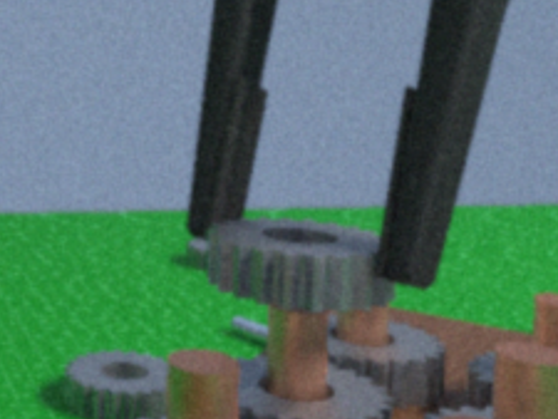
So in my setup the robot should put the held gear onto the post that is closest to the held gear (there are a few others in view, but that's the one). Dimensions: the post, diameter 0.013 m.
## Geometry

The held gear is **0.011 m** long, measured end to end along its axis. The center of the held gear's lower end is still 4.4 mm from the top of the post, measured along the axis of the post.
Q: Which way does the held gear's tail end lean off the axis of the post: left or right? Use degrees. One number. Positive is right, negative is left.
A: 0
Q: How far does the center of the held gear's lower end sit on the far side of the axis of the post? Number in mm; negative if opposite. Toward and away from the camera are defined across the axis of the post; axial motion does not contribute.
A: 0.0
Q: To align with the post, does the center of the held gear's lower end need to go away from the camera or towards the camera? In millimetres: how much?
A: 0.0 mm
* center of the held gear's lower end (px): (298, 285)
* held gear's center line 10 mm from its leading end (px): (299, 240)
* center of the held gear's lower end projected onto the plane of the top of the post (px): (298, 305)
